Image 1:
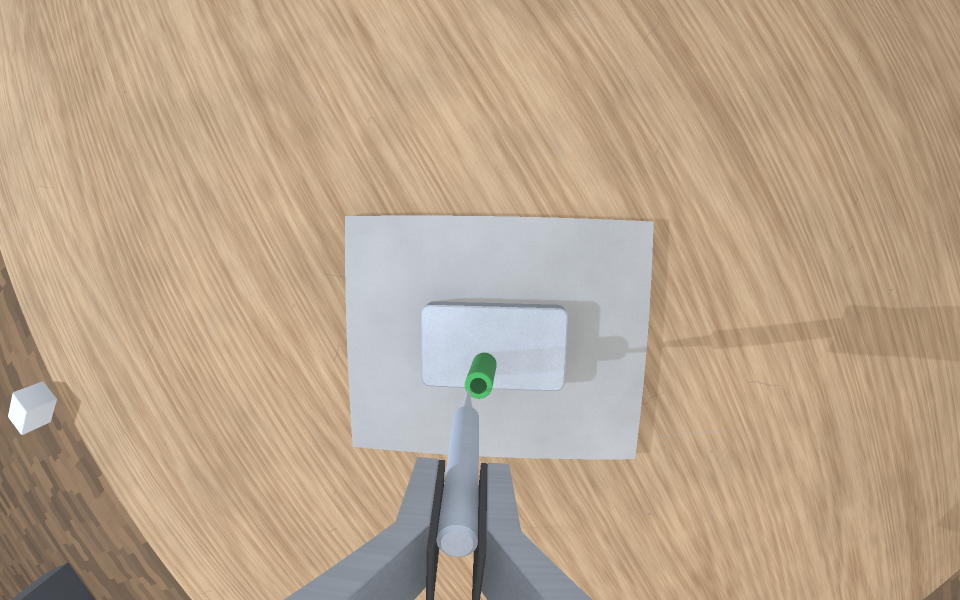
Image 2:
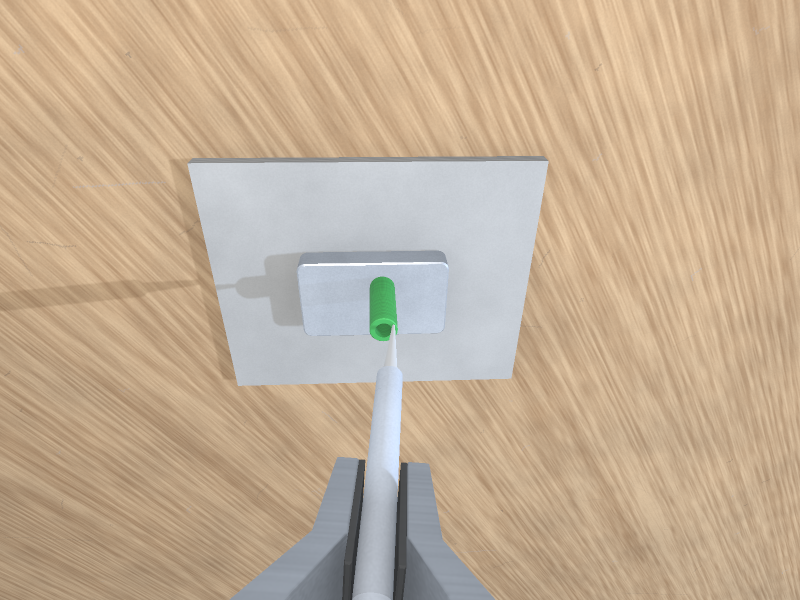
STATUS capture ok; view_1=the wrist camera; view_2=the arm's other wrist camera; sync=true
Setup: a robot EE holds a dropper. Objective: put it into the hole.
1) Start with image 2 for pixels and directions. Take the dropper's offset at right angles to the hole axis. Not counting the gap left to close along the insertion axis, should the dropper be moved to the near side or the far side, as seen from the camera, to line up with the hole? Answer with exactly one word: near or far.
far

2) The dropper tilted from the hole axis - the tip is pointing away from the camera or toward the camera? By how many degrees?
Away, 0.3°

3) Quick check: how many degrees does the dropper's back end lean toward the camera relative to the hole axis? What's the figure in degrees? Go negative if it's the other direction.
0.3

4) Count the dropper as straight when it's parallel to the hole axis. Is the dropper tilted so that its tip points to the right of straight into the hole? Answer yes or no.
yes

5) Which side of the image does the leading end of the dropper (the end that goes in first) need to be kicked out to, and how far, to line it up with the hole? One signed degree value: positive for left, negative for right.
4.6°

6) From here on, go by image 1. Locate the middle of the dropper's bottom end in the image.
(468,391)

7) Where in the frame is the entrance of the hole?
(478,385)

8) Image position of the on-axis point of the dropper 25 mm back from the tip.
(466,412)

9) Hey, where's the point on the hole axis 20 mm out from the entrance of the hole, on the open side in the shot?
(473,402)

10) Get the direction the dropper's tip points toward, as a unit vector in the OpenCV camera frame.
[0.00, -0.15, 0.99]

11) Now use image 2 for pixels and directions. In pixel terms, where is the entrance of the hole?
(383,330)

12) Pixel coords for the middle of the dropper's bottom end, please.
(393,325)

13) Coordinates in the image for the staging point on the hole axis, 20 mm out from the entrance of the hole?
(384,362)

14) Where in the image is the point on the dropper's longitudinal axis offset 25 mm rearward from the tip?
(390,366)

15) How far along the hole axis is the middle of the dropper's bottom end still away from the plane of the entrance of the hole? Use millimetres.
0 mm

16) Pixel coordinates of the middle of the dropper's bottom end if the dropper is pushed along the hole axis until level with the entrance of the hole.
(393,325)

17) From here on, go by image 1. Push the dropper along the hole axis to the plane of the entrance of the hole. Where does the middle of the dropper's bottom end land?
(468,390)

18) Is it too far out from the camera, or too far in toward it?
Too far out from the camera, 3 mm.

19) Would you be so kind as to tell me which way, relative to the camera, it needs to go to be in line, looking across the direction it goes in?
Toward the camera

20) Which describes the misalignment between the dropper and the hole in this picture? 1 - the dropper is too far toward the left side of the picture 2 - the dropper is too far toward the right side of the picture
1

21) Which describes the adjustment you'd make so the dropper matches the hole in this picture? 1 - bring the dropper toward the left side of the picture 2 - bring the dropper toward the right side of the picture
2

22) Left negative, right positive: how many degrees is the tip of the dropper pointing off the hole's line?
-4.5°
